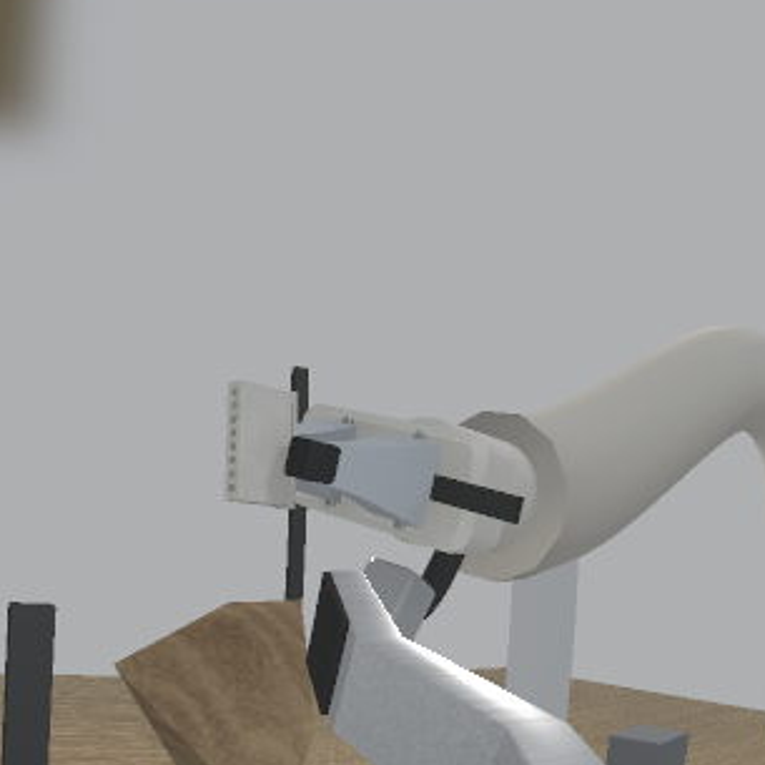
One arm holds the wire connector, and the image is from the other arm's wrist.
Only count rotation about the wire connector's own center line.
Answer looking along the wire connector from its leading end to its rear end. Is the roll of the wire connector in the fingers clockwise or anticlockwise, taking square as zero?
anticlockwise

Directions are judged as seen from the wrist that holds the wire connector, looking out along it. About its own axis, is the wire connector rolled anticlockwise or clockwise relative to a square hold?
clockwise

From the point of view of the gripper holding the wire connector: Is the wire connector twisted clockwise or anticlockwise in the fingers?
clockwise

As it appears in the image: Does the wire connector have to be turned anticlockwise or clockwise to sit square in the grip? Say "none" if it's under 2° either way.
clockwise
